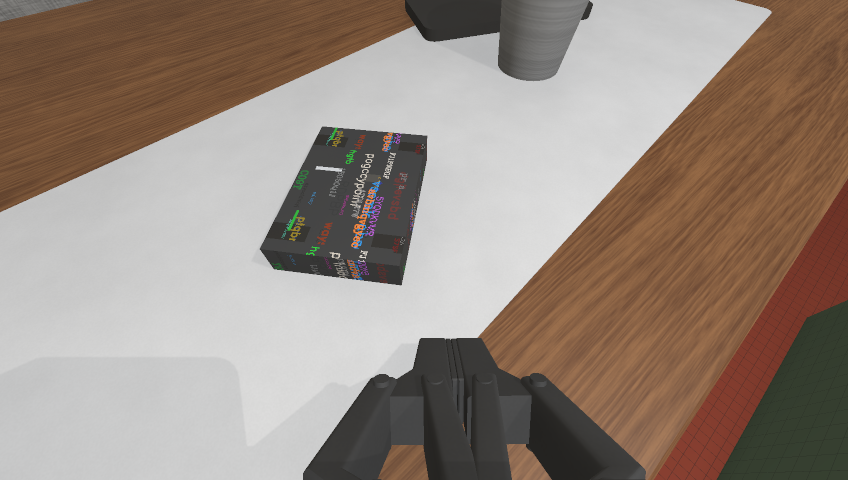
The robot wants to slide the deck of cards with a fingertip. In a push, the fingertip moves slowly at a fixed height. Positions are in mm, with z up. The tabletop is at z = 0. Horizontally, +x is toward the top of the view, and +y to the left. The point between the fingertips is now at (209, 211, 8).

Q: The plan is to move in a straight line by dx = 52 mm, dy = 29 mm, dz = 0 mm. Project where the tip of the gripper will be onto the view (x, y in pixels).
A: (382, 243)

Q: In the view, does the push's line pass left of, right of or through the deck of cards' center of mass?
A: Through it

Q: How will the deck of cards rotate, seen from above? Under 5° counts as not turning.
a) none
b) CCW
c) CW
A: a

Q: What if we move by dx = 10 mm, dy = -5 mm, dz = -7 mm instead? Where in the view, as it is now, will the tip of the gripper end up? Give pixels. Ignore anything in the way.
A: (459, 337)

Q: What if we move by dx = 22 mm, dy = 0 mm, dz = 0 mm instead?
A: (448, 303)

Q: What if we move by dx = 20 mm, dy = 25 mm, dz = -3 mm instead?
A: (387, 309)
